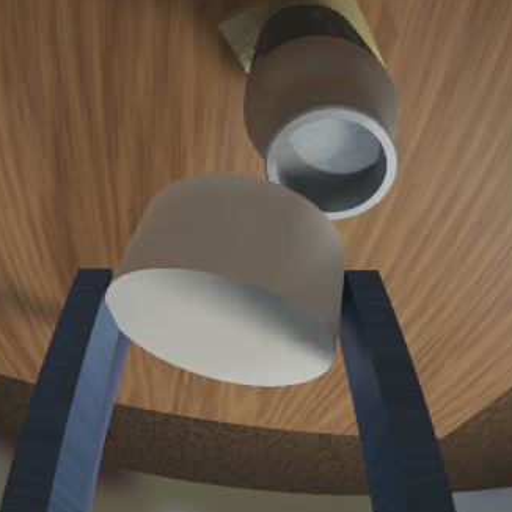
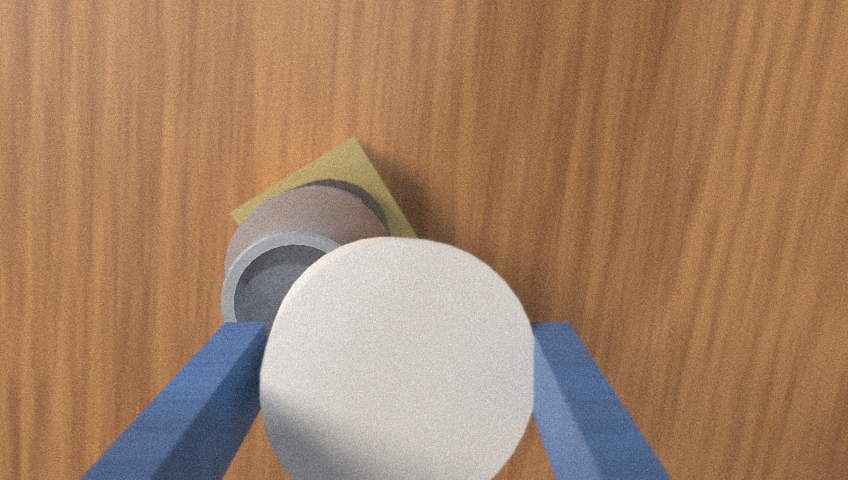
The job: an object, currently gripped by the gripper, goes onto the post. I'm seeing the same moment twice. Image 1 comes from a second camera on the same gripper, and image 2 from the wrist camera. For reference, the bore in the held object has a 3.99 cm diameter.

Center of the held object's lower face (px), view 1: (241, 251)
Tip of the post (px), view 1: (332, 168)
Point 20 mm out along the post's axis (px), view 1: (339, 212)
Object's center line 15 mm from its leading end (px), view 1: (224, 310)
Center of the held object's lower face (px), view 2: (386, 348)
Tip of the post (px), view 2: (296, 304)
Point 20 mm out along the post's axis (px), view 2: (283, 329)
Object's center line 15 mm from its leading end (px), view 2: (400, 368)
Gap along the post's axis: 35.9 mm
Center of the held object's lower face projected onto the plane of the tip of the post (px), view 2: (382, 298)
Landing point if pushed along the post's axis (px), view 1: (252, 163)

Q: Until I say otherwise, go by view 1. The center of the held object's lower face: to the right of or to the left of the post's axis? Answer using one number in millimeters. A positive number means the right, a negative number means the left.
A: -22.7

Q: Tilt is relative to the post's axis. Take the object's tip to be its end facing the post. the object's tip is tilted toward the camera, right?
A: yes

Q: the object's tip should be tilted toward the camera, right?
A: no

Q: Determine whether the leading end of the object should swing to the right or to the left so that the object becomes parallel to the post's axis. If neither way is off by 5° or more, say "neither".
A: Left

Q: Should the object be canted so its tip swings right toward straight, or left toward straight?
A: Left
